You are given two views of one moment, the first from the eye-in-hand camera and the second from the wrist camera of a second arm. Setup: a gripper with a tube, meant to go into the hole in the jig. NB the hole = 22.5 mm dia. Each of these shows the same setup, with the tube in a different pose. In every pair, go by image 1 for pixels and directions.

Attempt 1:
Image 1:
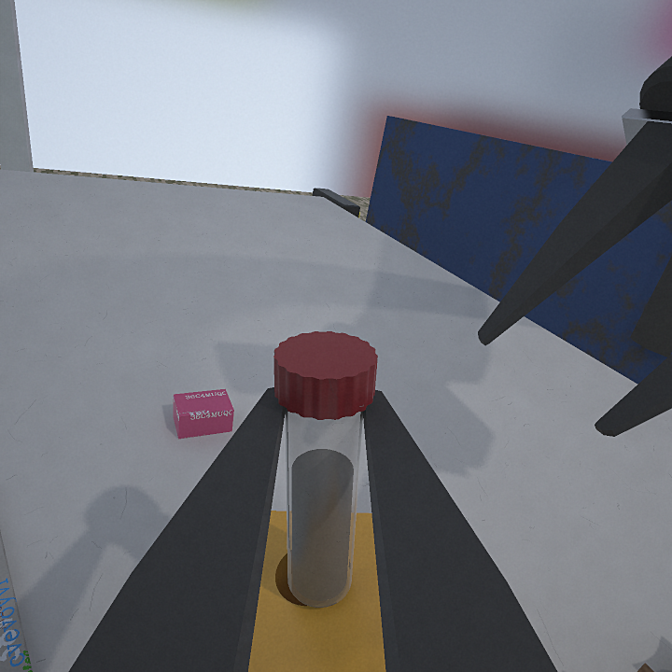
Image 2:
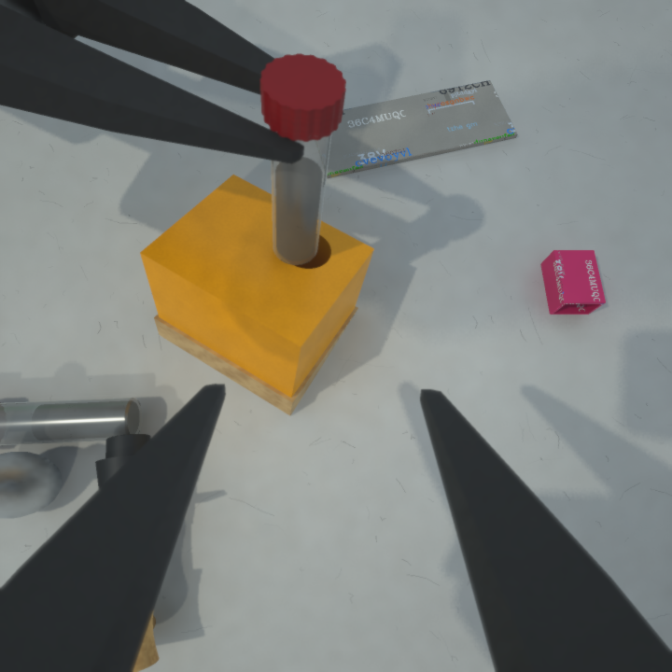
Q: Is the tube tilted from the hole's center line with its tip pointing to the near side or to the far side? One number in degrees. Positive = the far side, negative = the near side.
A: +1.3
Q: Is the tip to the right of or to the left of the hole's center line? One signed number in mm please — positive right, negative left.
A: +2
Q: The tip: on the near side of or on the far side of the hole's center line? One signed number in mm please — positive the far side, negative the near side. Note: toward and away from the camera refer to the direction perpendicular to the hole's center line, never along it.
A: -4

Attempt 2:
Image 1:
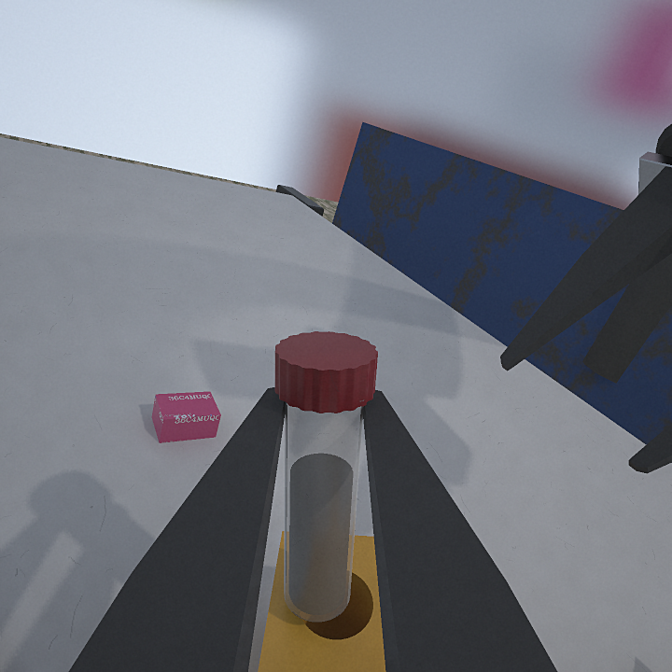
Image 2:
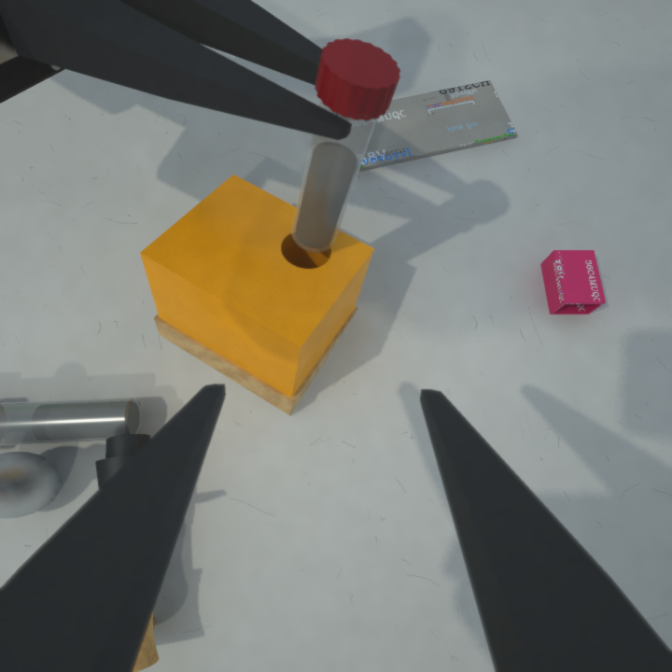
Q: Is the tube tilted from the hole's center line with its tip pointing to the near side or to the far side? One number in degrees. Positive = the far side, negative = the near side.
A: -4.9
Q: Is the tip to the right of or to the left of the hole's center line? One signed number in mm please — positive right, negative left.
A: -6
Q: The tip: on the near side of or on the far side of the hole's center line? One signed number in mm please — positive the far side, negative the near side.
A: 0

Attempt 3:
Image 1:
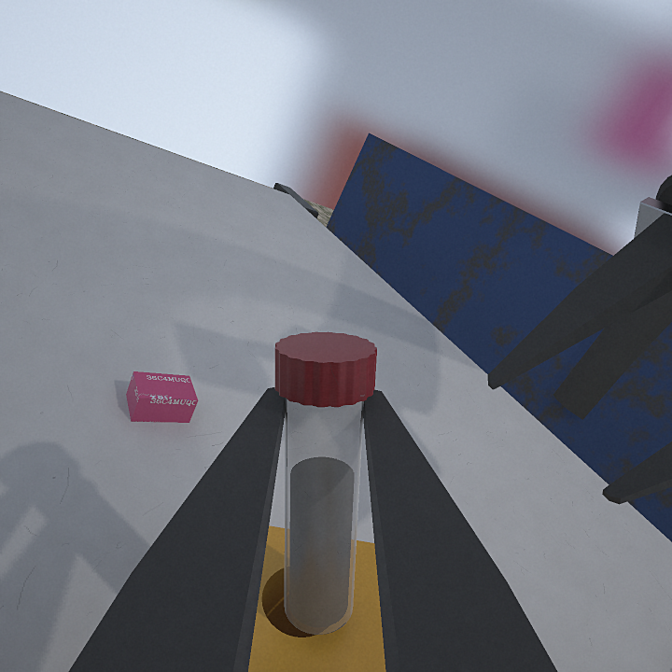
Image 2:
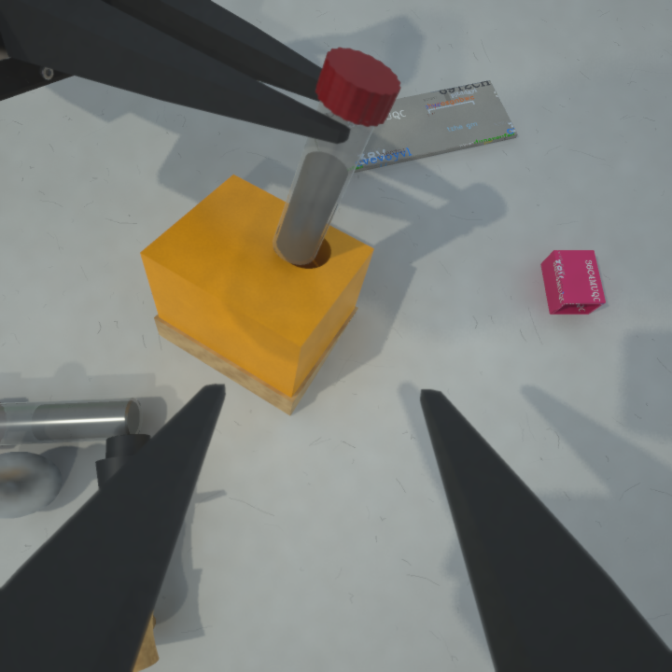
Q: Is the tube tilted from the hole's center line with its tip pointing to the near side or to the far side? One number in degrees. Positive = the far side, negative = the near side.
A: -7.1
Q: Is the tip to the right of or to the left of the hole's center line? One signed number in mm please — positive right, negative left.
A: +6
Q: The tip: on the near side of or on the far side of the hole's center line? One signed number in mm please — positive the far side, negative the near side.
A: -3

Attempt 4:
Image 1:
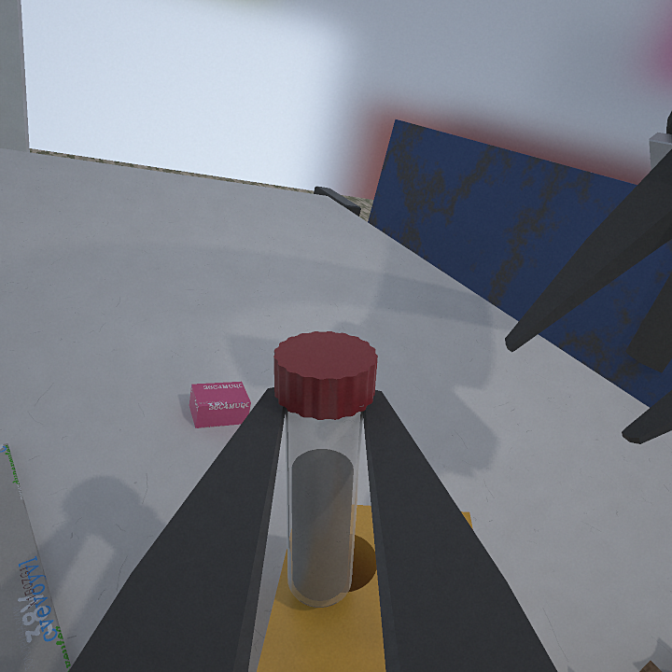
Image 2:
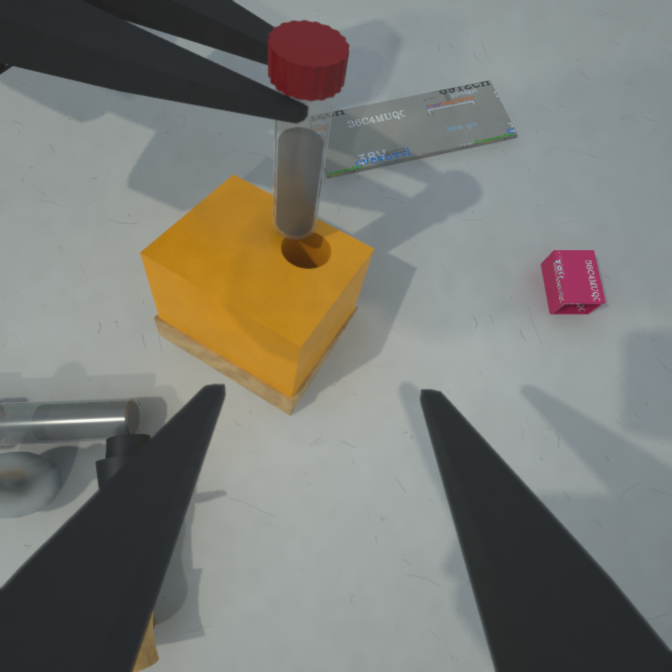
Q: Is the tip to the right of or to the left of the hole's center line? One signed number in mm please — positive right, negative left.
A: -8
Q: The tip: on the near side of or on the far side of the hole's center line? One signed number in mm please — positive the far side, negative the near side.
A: -9
